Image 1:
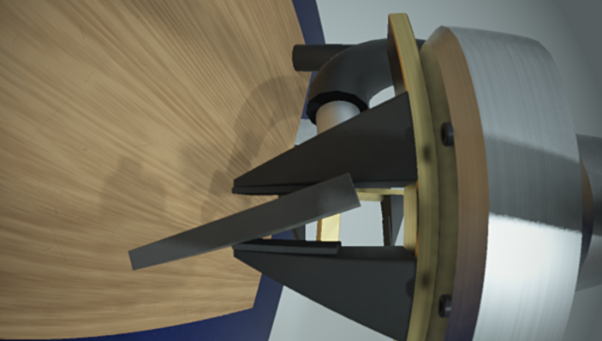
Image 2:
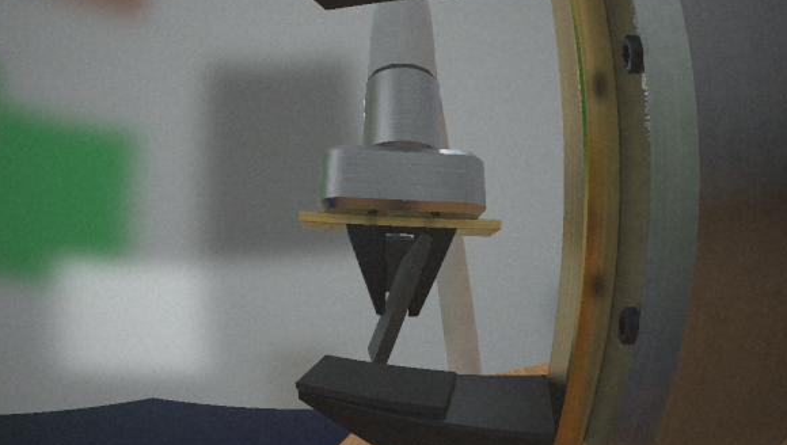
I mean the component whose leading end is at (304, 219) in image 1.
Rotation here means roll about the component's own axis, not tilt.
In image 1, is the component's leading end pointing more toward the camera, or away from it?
Away

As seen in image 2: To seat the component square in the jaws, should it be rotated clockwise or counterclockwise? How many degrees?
18 deg counterclockwise

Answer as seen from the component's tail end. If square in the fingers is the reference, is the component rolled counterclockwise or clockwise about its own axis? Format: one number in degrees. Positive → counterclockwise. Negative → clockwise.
18
